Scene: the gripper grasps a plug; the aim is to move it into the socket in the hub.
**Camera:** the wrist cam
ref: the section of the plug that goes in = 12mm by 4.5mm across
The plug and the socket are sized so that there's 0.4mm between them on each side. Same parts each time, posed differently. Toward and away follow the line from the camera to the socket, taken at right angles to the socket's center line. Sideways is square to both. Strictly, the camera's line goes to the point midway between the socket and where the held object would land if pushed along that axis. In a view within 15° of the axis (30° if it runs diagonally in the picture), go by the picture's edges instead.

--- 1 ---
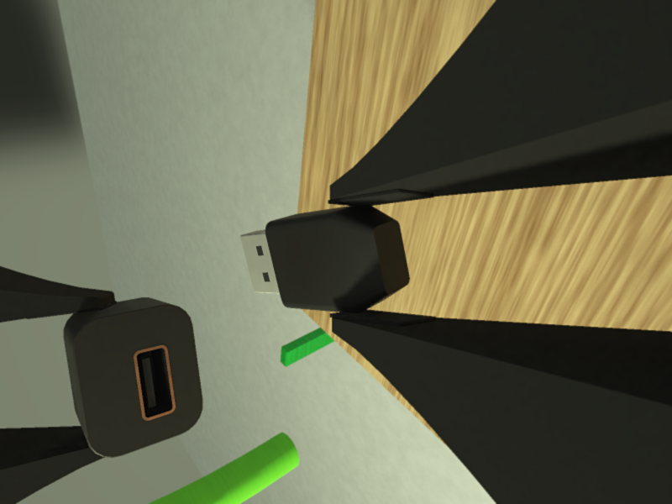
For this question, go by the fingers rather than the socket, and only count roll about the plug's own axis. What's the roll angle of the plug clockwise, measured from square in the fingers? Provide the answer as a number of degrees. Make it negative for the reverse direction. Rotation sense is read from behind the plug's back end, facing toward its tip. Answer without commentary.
-15
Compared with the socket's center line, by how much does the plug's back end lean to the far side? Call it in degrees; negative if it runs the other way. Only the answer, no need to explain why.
8
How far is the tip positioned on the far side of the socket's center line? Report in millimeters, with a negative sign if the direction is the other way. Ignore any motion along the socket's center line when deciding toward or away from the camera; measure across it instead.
7.7
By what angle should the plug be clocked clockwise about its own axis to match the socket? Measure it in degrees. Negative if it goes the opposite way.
8
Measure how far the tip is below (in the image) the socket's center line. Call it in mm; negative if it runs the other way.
-28.5

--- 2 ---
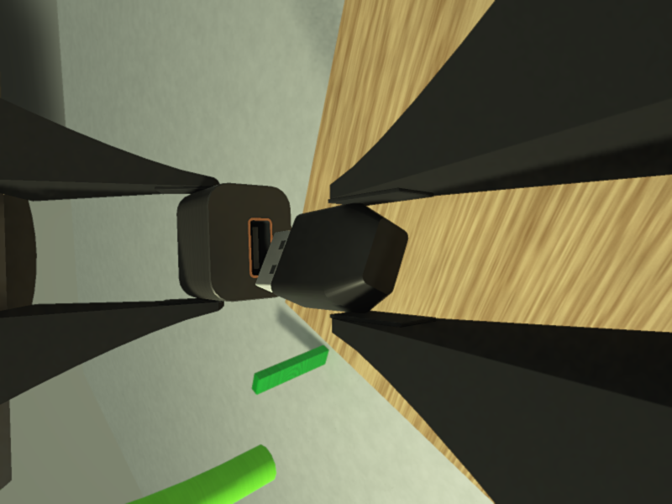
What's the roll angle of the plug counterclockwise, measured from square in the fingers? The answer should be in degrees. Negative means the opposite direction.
-24
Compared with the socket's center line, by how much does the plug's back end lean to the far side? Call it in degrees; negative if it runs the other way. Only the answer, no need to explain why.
-3
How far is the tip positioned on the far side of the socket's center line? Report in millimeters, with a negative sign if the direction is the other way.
-3.0
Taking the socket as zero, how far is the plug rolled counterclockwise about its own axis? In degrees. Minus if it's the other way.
-25
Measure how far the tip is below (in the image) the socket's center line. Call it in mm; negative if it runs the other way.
3.3

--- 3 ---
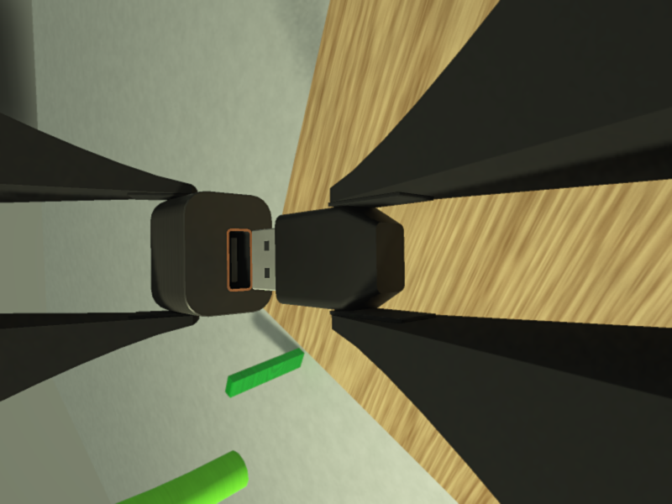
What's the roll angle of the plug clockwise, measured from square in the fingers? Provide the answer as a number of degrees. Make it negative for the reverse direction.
0
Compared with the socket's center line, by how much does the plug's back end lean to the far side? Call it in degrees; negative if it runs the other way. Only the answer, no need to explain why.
0
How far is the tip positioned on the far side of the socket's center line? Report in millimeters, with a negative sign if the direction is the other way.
0.0
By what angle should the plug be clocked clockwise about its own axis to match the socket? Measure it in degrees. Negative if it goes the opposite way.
0
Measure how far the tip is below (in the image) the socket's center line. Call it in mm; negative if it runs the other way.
0.0

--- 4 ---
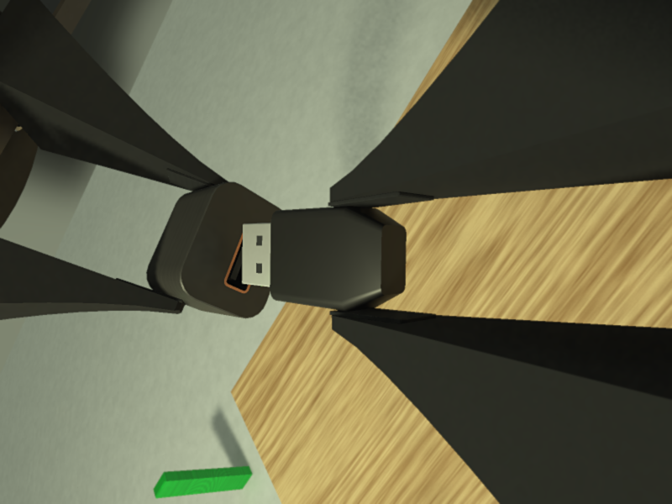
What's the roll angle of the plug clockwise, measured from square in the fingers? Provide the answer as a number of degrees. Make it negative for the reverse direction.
0
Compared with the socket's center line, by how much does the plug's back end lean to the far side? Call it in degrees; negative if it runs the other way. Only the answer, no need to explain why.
5
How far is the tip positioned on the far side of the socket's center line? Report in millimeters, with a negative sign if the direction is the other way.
-2.6
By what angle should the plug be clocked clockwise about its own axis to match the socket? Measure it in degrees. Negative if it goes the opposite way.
24
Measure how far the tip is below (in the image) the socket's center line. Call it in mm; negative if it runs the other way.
-1.3

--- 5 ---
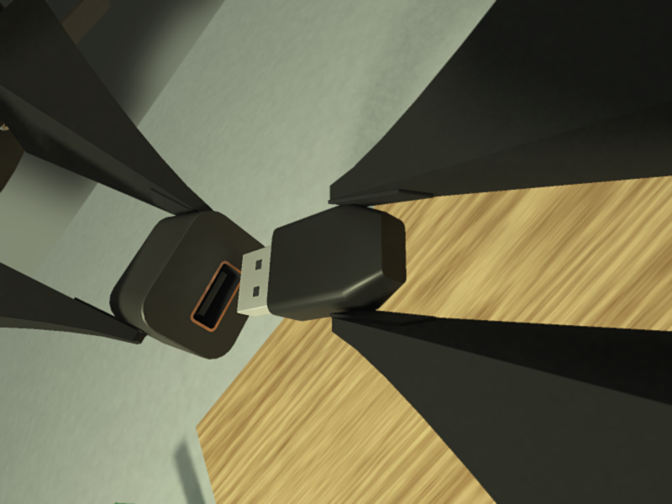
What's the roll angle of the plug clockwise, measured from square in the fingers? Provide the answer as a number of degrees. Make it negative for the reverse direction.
16
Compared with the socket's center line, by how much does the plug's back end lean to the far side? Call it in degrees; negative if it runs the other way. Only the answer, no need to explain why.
4
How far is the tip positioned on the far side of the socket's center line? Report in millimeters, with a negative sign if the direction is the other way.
3.8
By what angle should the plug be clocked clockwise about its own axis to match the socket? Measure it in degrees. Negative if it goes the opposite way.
18
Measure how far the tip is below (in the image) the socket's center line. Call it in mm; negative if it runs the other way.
-2.8

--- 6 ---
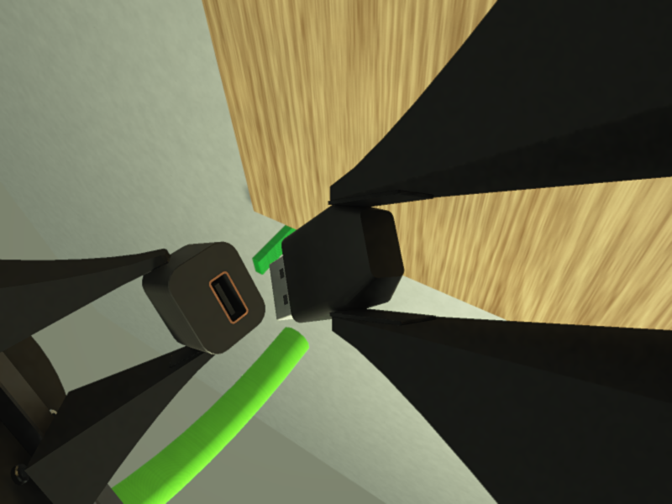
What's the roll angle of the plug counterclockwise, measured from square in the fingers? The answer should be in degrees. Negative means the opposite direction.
1
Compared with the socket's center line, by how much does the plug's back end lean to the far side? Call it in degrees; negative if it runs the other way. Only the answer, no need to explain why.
-12
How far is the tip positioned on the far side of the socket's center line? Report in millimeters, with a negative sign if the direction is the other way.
-4.9
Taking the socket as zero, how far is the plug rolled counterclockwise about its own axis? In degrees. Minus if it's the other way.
-30
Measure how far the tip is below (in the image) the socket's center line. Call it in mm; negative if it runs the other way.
-2.7
